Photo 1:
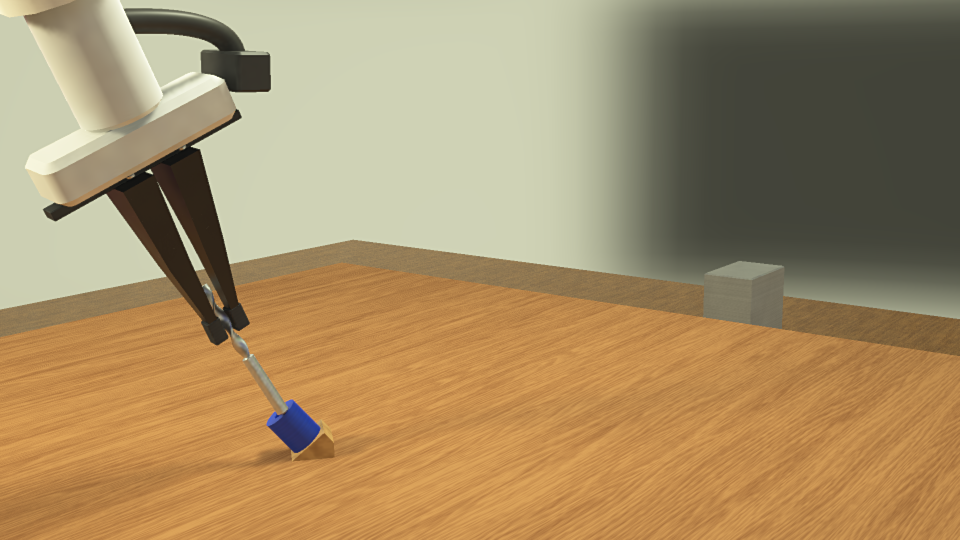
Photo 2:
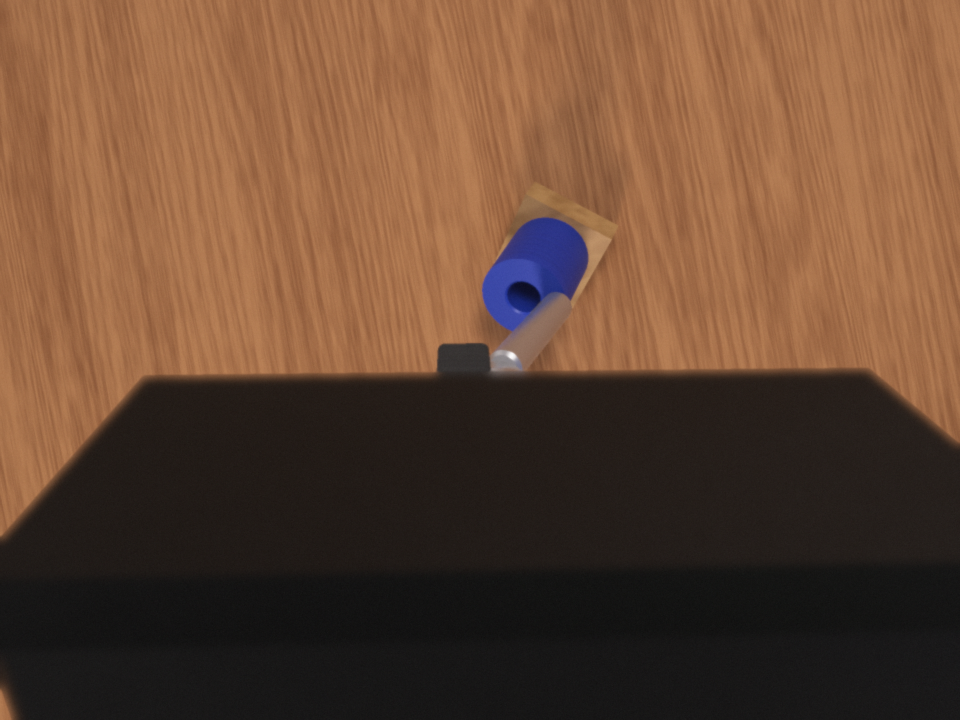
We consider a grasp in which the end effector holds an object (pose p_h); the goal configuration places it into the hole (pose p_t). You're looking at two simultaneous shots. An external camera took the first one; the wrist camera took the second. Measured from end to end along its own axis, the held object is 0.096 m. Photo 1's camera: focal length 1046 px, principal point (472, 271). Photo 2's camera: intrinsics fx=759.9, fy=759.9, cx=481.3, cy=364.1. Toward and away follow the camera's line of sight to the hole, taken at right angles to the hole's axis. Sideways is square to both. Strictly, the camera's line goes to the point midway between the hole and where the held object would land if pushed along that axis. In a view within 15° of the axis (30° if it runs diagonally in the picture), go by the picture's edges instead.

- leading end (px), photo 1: (283, 412)
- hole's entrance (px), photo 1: (279, 412)
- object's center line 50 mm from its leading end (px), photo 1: (241, 347)
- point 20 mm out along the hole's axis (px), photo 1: (258, 391)
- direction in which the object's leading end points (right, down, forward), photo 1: [0.51, 0.84, 0.17]
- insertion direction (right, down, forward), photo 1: [0.63, 0.72, 0.28]
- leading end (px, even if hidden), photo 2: (557, 305)
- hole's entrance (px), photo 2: (523, 298)
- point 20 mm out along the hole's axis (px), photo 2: (499, 337)
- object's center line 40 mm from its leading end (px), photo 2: (508, 363)
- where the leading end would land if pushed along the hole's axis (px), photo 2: (558, 304)
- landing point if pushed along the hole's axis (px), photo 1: (284, 413)
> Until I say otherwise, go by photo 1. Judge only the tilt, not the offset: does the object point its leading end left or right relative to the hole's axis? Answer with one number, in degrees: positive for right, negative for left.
-11
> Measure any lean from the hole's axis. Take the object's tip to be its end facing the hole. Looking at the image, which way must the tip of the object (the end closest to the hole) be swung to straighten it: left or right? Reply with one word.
right
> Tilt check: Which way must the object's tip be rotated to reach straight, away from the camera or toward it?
The tip must be rotated 4° away from the camera.
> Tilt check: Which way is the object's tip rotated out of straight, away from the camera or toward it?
The tip is rotated 4° toward the camera.
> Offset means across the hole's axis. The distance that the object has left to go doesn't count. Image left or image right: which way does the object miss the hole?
Image right
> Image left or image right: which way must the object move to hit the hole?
Image left
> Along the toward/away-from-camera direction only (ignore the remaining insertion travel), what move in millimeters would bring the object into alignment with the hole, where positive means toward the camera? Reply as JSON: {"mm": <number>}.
{"mm": -10}
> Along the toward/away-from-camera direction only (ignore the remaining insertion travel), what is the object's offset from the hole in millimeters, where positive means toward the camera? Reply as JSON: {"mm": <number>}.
{"mm": 10}
